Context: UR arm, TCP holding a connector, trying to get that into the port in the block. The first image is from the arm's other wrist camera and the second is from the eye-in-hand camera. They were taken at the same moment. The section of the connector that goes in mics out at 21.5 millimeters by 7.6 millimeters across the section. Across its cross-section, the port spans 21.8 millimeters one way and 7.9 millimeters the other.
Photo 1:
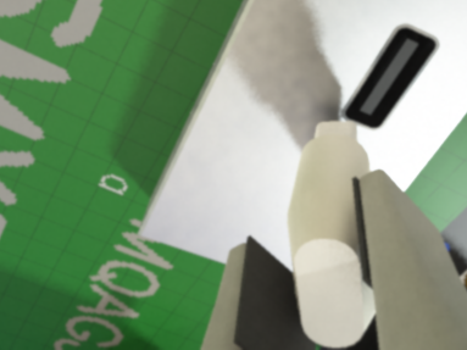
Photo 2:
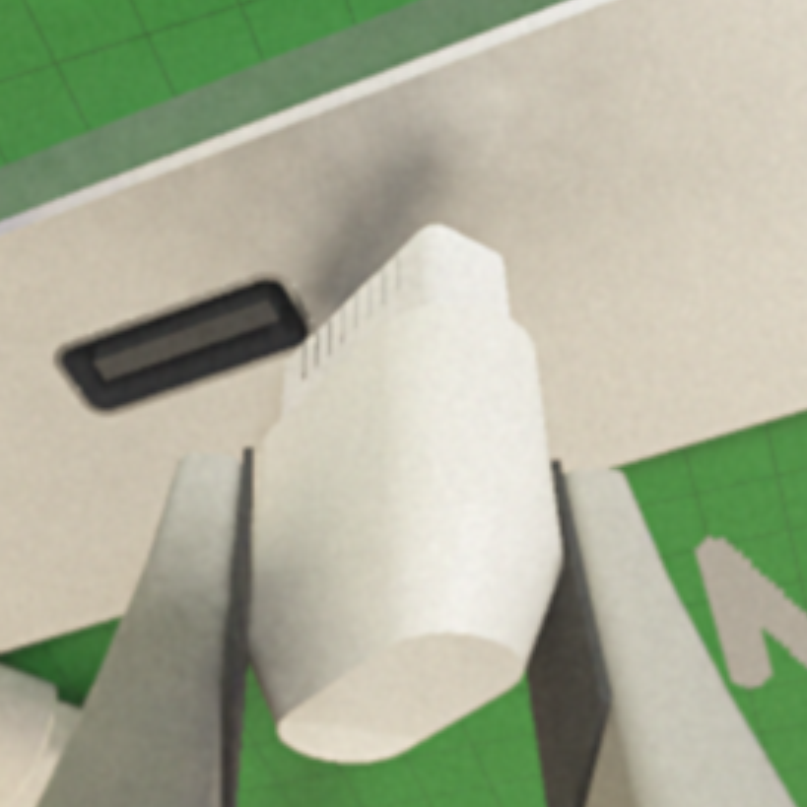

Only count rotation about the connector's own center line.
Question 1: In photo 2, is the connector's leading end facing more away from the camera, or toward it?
Away
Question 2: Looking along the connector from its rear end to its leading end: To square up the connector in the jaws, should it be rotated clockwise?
No
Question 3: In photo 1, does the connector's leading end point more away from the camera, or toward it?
Away
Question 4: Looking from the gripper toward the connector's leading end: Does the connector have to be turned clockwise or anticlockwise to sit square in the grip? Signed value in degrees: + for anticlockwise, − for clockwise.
31
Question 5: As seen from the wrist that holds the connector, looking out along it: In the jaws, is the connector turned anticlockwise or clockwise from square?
Clockwise
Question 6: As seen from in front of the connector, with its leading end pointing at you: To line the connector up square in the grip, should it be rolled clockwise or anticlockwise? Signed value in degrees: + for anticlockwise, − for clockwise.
-31
